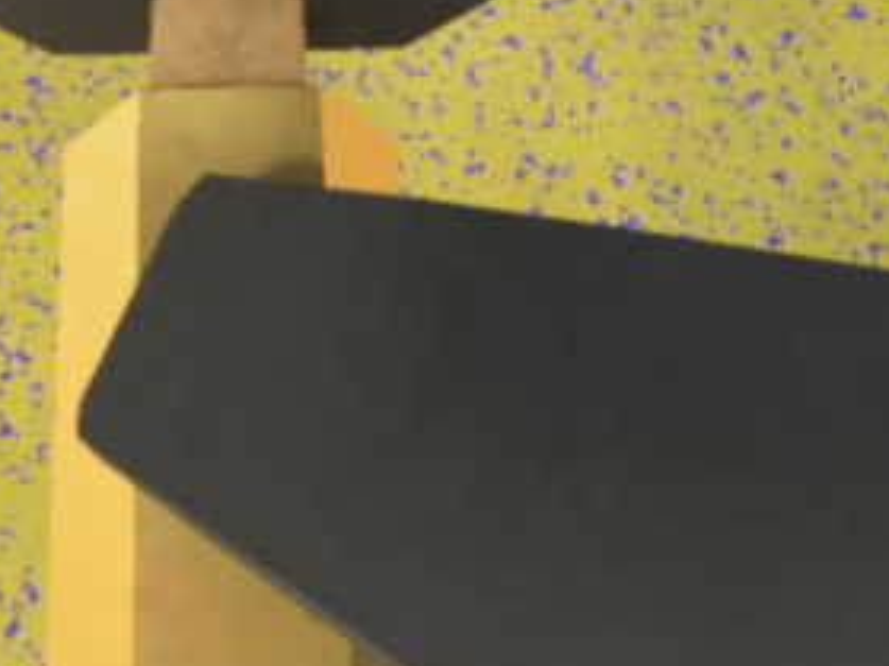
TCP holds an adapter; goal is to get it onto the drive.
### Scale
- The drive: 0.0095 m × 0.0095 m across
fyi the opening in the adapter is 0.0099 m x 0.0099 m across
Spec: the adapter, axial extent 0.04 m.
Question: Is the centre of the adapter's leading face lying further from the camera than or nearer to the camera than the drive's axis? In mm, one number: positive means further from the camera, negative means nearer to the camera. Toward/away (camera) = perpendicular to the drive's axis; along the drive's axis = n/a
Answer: -2.3
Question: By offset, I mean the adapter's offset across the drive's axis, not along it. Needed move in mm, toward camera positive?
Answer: -2.3 mm
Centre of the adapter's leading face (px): x=230, y=139
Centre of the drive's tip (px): x=229, y=109
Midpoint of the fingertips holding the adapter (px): x=162, y=365
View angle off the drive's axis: 68°
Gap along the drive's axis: 2.9 mm
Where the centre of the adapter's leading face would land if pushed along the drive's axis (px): x=229, y=95
